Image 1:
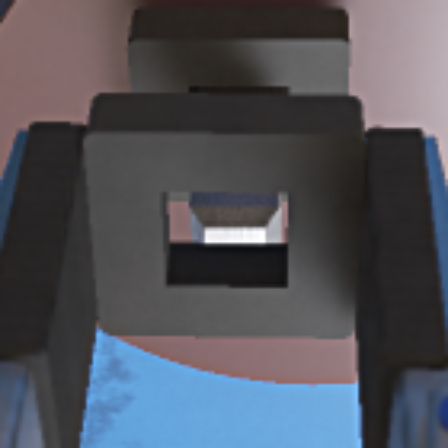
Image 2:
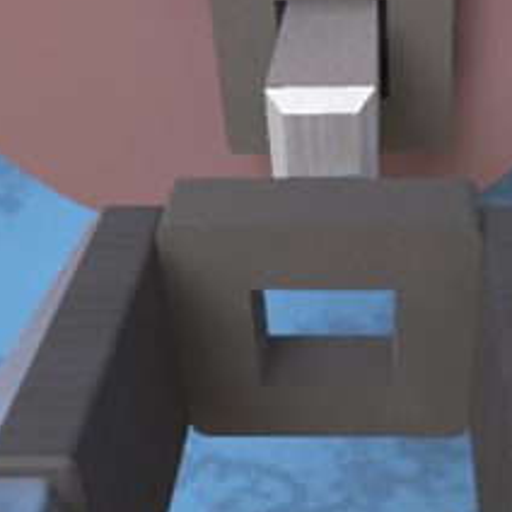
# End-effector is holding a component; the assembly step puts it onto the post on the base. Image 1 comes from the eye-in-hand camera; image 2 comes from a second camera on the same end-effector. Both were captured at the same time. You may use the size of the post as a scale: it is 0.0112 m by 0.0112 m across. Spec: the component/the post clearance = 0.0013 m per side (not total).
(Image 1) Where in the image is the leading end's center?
x=227, y=197

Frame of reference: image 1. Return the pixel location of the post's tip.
x=235, y=249

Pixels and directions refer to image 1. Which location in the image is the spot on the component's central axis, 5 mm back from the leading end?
x=226, y=226

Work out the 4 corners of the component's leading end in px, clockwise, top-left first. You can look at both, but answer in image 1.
x=90, y=90, x=363, y=93, x=351, y=293, x=106, y=290

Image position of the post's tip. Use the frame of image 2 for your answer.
x=322, y=145

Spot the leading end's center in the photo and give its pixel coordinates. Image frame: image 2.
x=329, y=288

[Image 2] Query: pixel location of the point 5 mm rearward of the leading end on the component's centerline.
x=326, y=323

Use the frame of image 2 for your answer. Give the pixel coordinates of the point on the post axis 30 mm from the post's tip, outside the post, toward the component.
x=297, y=347

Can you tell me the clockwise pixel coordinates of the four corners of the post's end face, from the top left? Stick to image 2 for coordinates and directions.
x=282, y=113, x=357, y=112, x=359, y=175, x=288, y=176

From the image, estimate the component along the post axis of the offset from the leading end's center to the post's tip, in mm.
5.5 mm

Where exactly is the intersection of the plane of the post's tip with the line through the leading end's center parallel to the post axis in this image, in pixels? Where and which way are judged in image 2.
x=331, y=257

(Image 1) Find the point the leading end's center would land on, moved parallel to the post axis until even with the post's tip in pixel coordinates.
x=229, y=164

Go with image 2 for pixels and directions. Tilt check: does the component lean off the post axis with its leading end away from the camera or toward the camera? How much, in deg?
toward, 4.6°

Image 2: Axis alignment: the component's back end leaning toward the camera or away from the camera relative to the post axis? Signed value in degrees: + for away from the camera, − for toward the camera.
4.6

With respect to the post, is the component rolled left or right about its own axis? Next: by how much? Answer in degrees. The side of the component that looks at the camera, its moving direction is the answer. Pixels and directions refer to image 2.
right, 1.2°

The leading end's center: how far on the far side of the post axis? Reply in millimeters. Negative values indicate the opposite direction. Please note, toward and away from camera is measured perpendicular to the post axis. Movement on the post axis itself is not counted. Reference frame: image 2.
14.1

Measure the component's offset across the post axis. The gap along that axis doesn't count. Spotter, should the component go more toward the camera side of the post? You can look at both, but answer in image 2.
Yes
